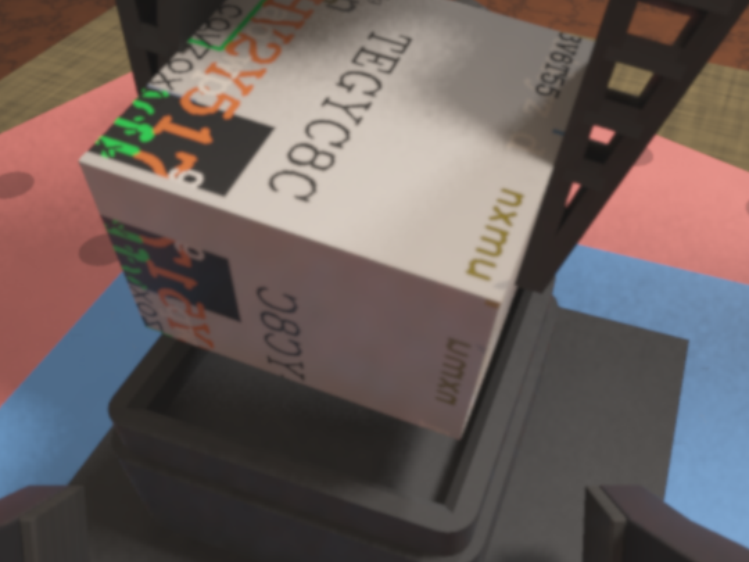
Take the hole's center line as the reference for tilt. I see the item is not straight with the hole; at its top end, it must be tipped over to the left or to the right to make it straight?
It must be tipped to the left.
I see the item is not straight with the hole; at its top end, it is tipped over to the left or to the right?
It is tipped to the right.
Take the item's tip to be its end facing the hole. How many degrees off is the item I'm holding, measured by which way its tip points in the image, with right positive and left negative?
-3°
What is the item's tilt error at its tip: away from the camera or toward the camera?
The tip is off by 7° away from the camera.
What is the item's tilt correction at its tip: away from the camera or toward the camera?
The tip needs 7° toward the camera.
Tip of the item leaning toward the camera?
No
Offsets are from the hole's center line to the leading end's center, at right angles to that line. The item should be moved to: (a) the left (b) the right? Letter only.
a
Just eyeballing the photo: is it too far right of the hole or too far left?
It's too far right.
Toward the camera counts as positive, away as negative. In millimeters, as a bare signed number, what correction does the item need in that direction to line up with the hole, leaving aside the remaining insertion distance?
4.3
